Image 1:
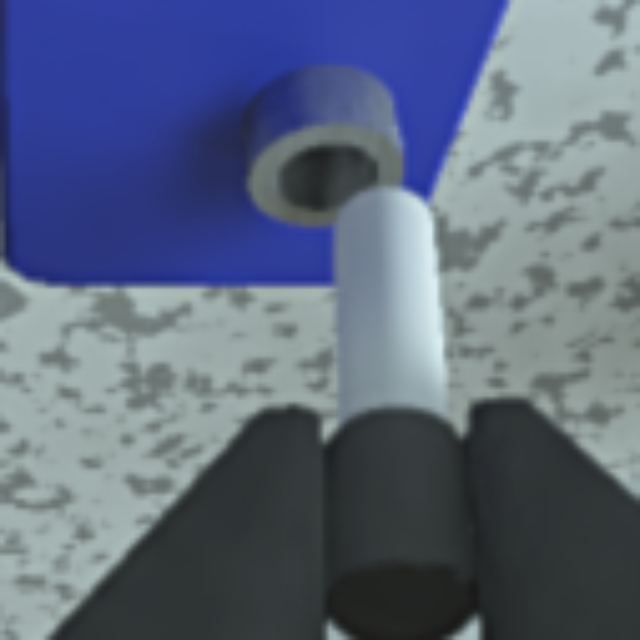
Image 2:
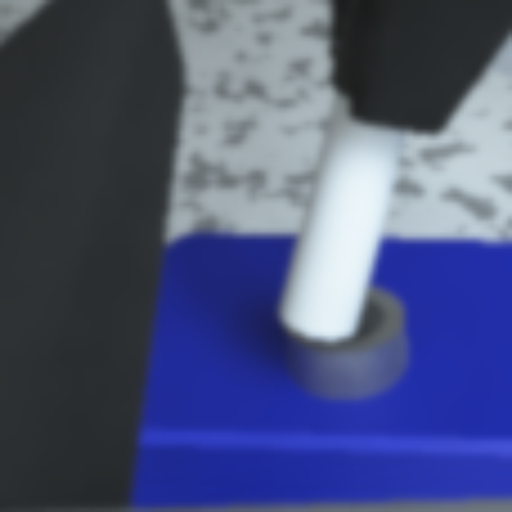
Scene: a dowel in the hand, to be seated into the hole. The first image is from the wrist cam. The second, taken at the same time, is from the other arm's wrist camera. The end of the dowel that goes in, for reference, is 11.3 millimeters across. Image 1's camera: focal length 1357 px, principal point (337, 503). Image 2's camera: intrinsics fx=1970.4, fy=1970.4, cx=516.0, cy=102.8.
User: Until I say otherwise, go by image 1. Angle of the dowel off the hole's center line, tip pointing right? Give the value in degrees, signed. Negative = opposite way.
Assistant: +5

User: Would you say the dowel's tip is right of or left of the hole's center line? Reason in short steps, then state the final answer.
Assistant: Tip at (383, 224), hole at (327, 177)
Gap along the axis ≈ 3.9 mm
Pushed straight in, it lands at (378, 197)
Its miss has a component of 47.2 px right
Scale that way ≈ 8.65 px/mm
Offset = 47.2 / 8.65 = 5.5 mm
Answer: right

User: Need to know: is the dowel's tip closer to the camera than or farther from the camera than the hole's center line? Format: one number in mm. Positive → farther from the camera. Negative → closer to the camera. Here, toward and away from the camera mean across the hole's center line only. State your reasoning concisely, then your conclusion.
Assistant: Image 1: tip at (383, 224), hole at (327, 177)
Image 2: tip at (316, 323), hole at (345, 317)
Let g be the gap along the axis, d the offset away from image 1's camera, and s the offset to the right in image 1
s ≈ 5.5 mm
In image 1 it looks 6.3 mm out along the axis: 0.78 g + 0.62 d - 0.01 s = 6.3
In image 2 it looks -4.2 mm across the axis (right is positive): -0.98 d + 0.19 s = -4.2
Solving: g = 3.9 mm, d = 5.4 mm
Answer: +5.4

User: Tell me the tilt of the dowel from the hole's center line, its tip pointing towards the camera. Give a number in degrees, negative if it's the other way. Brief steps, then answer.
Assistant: If it were straight, the dowel would be seen about 54° from end-on
It's seen about 37° from end-on
Its back end leans 54 - 37 = 17° closer to the camera, so its tip points farther from the camera
Answer: -17

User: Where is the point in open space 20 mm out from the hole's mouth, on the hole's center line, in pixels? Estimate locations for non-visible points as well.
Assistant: (352, 324)

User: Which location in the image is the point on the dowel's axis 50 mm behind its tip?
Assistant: (399, 557)

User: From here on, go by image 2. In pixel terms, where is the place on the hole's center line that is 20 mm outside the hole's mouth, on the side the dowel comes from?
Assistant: (340, 204)

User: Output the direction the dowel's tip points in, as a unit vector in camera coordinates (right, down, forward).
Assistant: [-0.26, 0.91, 0.32]

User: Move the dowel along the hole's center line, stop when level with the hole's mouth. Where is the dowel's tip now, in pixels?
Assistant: (317, 344)

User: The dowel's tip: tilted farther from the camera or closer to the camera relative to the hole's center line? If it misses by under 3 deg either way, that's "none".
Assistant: closer

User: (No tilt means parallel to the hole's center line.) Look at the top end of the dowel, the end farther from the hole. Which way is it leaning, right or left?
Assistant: Right
